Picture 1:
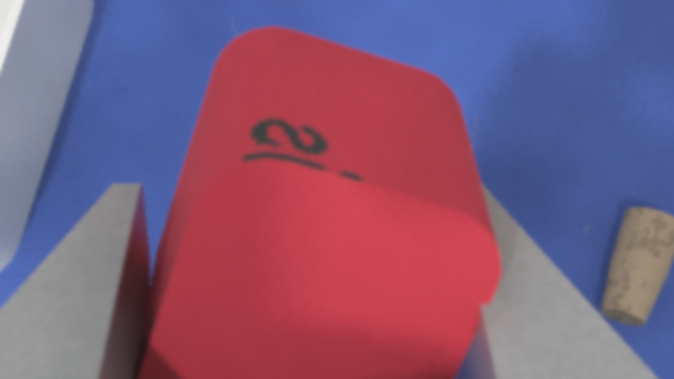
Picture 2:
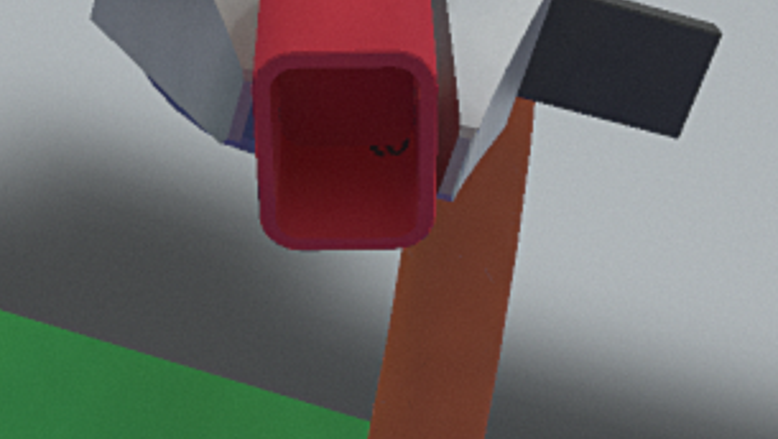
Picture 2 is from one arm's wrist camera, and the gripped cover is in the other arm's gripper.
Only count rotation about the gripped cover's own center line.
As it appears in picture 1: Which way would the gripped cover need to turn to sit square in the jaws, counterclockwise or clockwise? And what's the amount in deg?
18° counterclockwise

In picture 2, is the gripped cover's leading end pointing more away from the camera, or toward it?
Toward

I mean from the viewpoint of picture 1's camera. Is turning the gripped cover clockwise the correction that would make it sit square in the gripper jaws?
No

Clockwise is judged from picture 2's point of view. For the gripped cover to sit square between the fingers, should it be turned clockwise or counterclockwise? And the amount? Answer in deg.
18° clockwise

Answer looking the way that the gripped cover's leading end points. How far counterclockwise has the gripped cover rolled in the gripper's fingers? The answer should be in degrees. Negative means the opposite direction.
-18
